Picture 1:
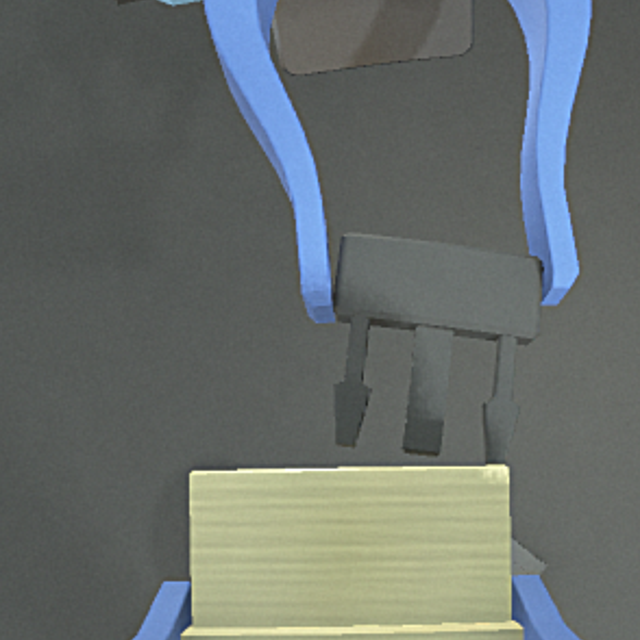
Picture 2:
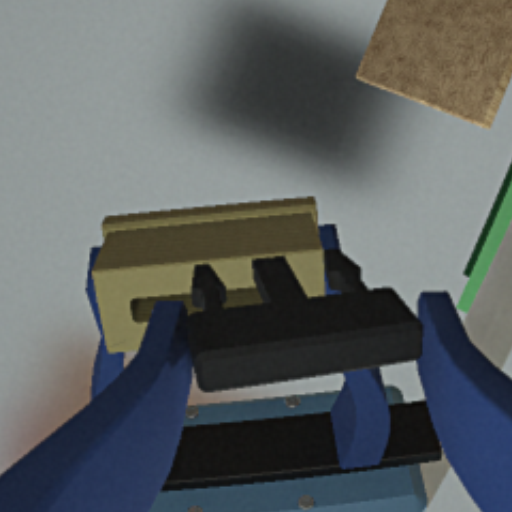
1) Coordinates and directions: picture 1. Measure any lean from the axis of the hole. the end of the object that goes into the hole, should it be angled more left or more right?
right
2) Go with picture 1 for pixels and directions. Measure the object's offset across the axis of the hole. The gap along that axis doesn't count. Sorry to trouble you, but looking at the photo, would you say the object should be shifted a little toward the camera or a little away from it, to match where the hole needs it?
toward
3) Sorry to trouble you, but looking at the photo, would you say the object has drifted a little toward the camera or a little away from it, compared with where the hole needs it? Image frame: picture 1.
away
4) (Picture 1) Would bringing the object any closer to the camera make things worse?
No
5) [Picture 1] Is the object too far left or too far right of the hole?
right
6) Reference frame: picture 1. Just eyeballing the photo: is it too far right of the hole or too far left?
It's too far right.
